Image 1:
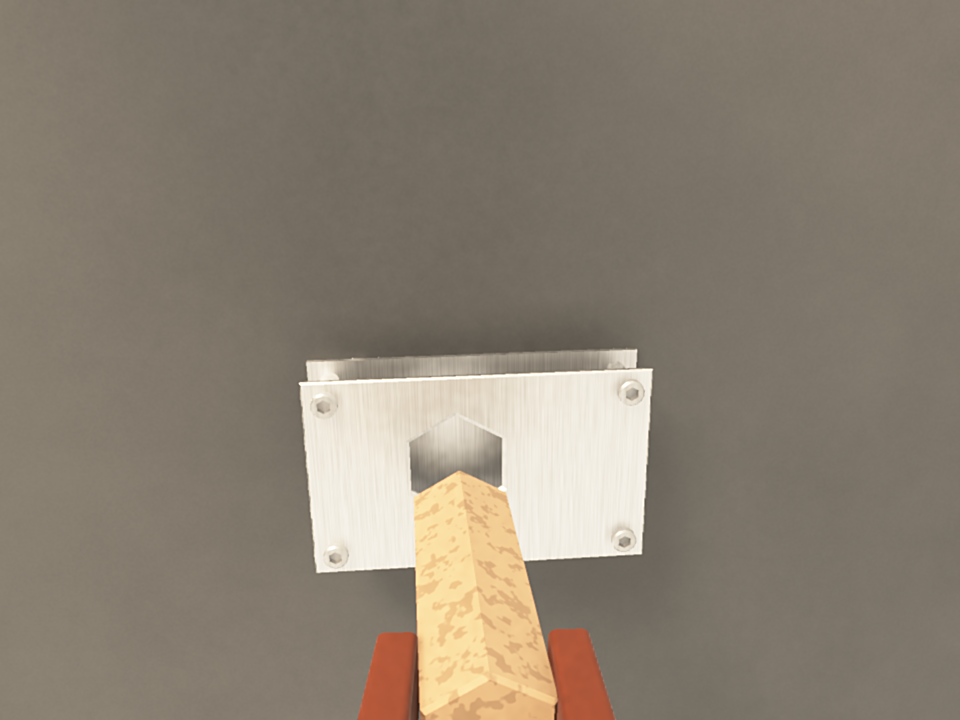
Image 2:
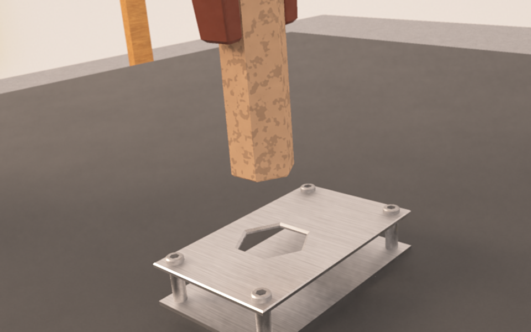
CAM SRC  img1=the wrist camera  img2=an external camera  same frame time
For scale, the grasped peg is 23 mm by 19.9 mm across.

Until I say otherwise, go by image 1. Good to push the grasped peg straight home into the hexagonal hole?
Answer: Yes. It's lined up and straight, so guide it straight in.
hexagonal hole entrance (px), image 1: (456, 465)
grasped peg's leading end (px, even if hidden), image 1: (460, 516)
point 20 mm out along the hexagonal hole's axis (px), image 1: (461, 505)
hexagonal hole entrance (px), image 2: (272, 239)
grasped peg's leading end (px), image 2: (263, 170)
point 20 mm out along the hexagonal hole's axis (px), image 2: (268, 189)
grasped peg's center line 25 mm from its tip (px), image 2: (257, 101)
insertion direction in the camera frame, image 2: [0.08, 0.94, 0.34]
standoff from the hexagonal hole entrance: 2.70 cm
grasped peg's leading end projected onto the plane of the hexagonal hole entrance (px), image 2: (269, 239)
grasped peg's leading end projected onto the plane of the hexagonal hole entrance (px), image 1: (453, 462)
